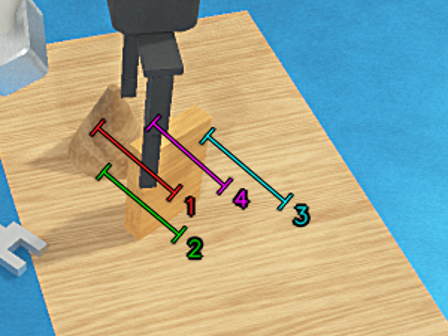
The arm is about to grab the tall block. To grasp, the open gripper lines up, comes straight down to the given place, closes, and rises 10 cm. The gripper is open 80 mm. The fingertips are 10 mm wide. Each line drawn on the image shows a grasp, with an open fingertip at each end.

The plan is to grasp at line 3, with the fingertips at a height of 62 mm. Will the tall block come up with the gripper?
No.
